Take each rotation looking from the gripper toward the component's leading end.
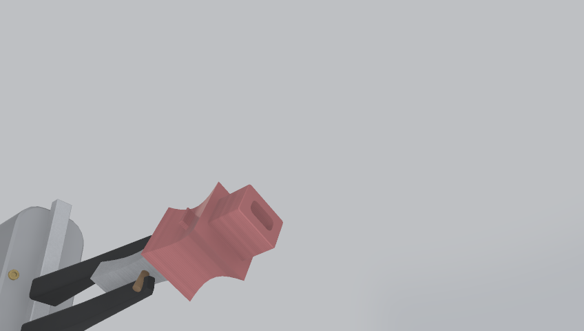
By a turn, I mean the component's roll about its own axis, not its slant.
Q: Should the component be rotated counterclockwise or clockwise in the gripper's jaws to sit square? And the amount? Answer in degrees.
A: Clockwise, 23.3 degrees

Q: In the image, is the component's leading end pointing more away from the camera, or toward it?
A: Toward
